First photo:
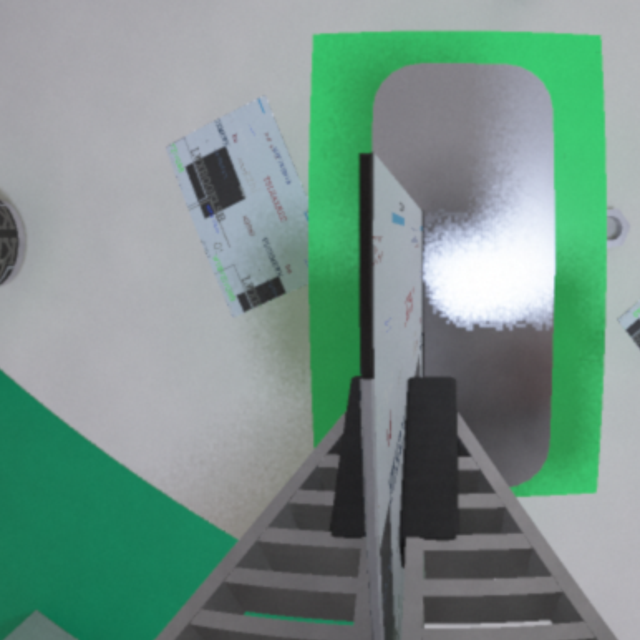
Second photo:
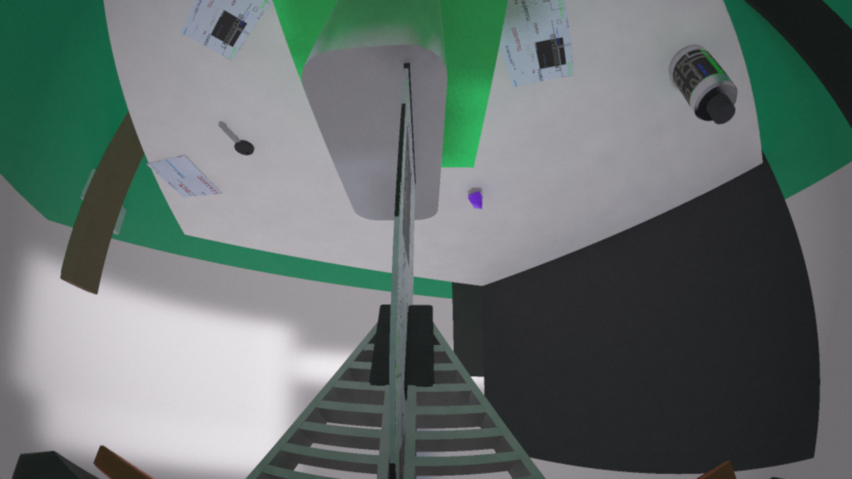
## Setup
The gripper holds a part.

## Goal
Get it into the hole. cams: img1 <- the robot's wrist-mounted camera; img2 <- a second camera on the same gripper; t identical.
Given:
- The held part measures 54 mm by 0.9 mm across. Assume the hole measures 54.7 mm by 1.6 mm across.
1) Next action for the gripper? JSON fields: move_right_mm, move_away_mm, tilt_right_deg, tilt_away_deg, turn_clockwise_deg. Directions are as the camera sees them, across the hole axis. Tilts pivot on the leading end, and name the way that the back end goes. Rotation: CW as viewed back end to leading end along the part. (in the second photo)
{"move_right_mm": 0.0, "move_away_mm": 0.0, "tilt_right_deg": 0, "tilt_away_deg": 0, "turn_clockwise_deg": 0}
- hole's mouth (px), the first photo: (420, 343)
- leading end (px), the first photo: (420, 344)
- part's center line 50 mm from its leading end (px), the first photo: (405, 415)
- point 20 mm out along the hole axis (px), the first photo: (415, 362)
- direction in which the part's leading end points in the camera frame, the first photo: [0.00, -0.02, 1.00]
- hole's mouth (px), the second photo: (410, 136)
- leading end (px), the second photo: (410, 140)
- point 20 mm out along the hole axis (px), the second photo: (409, 191)
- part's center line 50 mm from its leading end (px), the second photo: (406, 308)
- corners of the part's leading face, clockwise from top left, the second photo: (404, 72), (408, 72), (414, 185), (412, 185)
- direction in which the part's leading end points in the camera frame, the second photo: [0.00, -0.92, 0.39]
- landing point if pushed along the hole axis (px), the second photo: (410, 136)
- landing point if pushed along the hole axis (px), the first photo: (420, 343)
